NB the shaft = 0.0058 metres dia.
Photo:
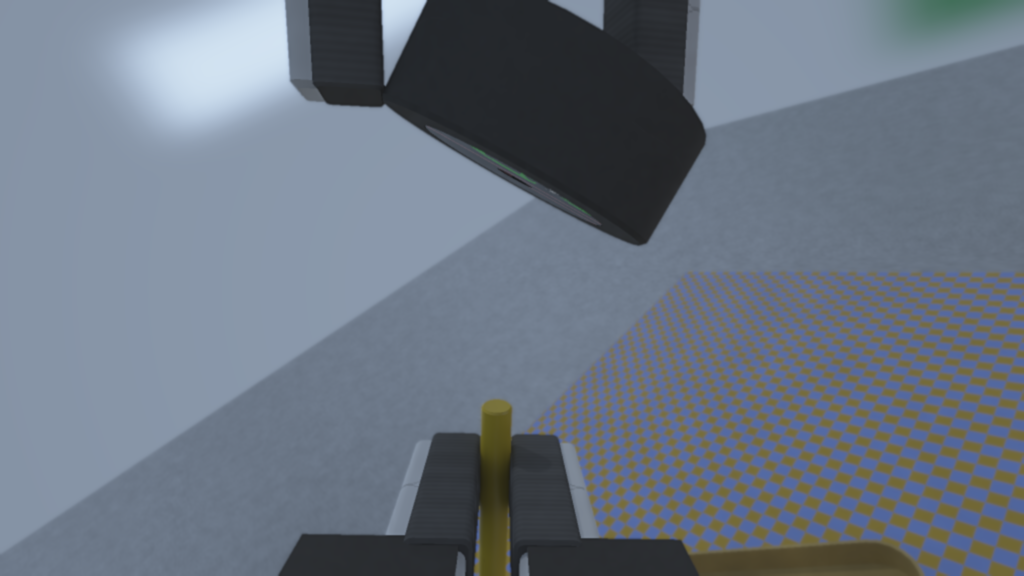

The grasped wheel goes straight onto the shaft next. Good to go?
No. Tilt the grasped wheel's back end 27° left and 7° toward the camera, pivoting on its leading end. Shift the grasped wheel 1.9 mm left and 6.0 mm toward the camera. Then push it straight on.
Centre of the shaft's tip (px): (496, 405)
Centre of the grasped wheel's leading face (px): (514, 178)
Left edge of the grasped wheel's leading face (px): (384, 105)
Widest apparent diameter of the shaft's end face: 31 px
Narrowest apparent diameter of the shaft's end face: 16 px
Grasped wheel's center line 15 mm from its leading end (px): (556, 99)
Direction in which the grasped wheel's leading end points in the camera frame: [-0.48, 0.87, 0.13]
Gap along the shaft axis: 41.1 mm
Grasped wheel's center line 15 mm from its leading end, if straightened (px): (517, 86)
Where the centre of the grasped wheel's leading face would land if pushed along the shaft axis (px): (507, 390)
